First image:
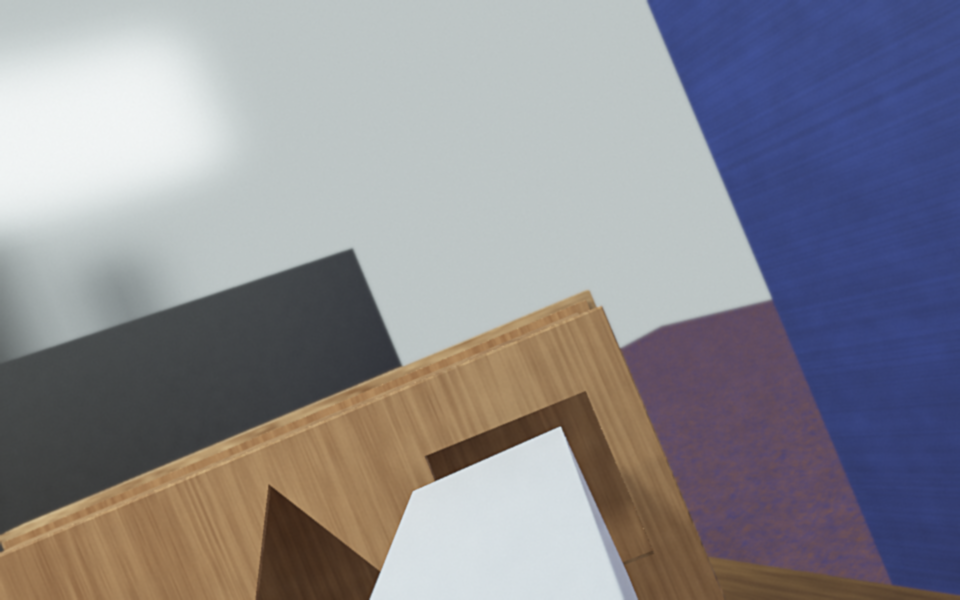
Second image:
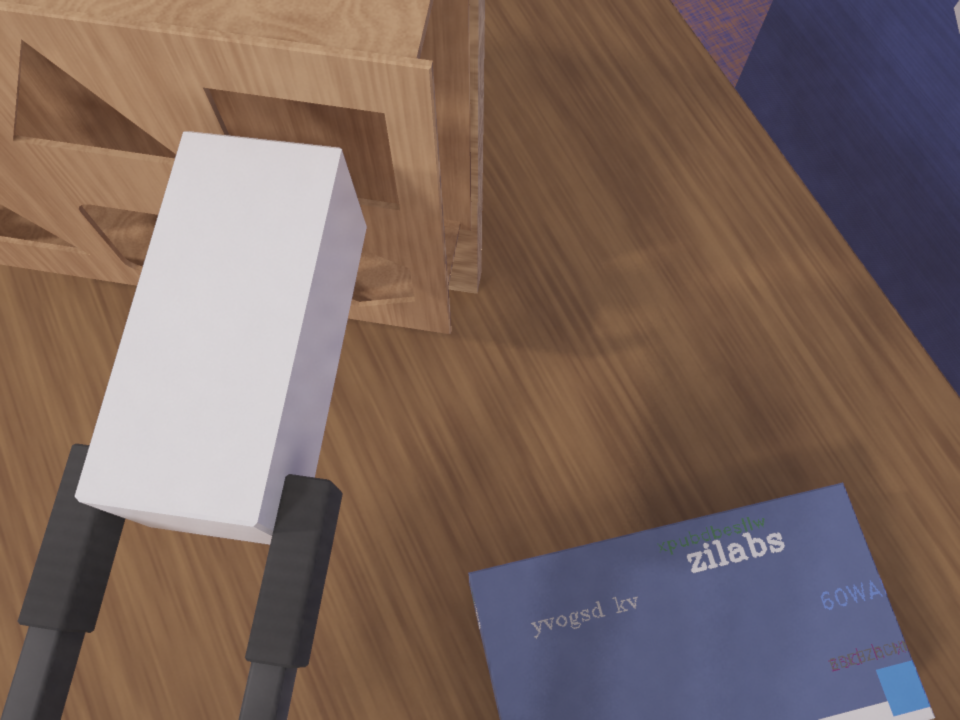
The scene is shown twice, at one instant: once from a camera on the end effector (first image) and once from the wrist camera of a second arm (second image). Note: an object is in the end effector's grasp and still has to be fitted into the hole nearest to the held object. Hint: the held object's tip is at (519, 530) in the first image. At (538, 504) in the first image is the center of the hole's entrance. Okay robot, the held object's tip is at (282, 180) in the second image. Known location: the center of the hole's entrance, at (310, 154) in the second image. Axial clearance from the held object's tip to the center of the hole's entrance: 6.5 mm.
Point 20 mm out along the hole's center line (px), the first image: (540, 540)
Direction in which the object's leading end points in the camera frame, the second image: [0.14, -0.94, 0.32]

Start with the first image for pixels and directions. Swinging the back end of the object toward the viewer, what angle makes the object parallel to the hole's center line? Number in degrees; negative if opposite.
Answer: 1
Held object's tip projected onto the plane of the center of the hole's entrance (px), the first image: (519, 519)

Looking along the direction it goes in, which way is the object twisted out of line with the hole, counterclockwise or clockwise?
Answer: It's twisted 2° counterclockwise out of line.

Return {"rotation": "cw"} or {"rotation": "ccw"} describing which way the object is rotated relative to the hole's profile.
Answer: {"rotation": "ccw"}
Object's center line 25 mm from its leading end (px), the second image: (257, 283)

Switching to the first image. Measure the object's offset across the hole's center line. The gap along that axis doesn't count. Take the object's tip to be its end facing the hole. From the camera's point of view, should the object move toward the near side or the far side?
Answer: Toward the near side.

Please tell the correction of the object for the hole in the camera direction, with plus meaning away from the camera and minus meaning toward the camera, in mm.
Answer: -3.3 mm

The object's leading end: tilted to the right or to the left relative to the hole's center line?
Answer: Left

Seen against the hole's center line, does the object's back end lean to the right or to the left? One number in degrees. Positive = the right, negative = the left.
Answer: 2
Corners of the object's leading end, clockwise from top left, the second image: (189, 131), (339, 147), (363, 222), (235, 207)
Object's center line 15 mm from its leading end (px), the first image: (521, 562)
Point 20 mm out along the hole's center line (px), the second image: (288, 233)
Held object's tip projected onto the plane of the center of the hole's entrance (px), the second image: (289, 155)
